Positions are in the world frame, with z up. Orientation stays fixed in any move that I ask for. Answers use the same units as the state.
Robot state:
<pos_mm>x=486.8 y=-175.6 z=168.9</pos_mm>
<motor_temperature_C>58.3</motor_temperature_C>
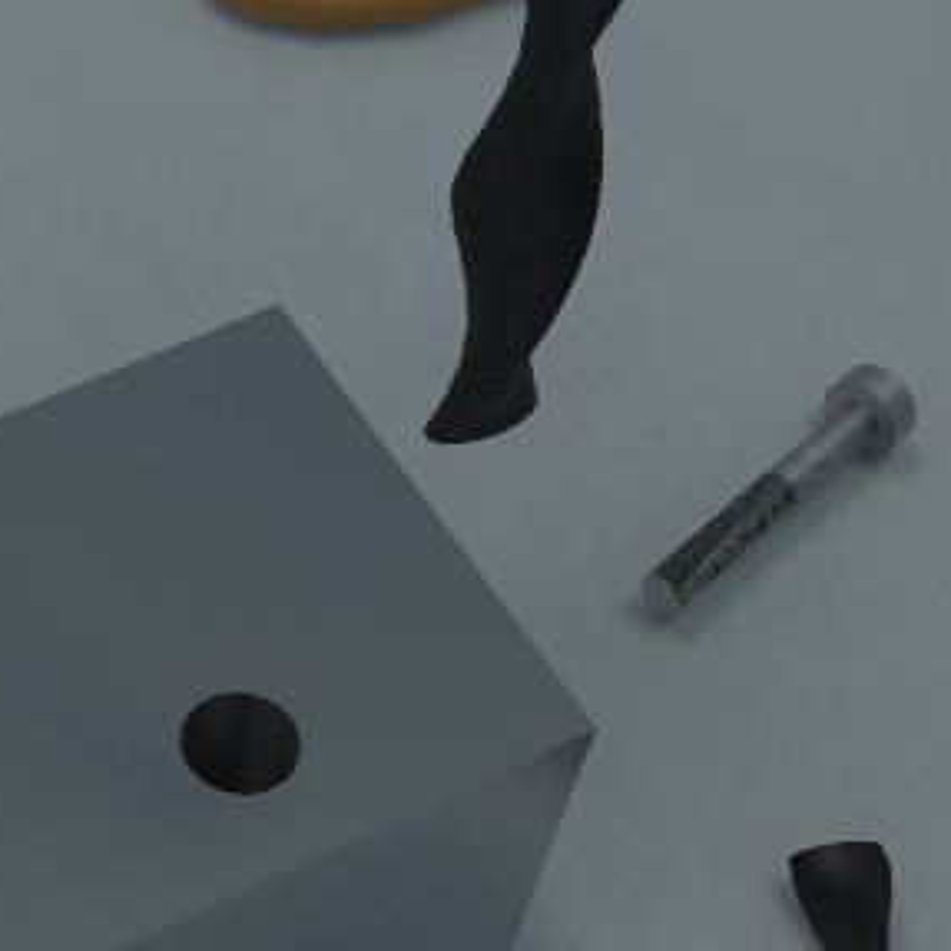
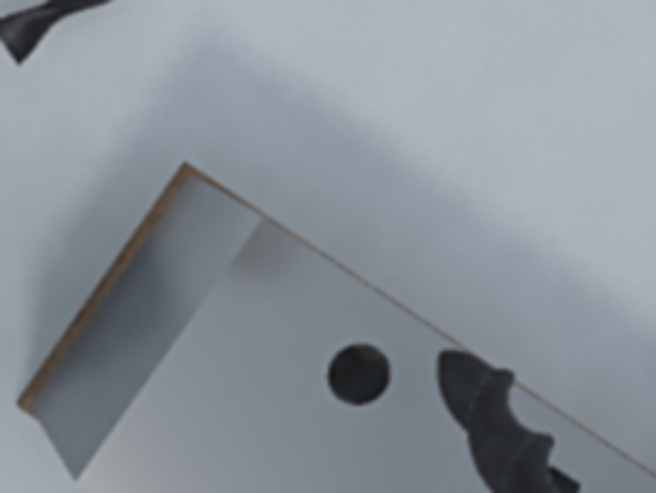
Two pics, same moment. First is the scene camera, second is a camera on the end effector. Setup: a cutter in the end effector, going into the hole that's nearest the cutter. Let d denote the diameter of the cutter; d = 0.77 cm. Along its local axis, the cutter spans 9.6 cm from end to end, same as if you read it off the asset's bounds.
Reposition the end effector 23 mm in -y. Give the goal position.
x=486.8 y=-198.6 z=168.9
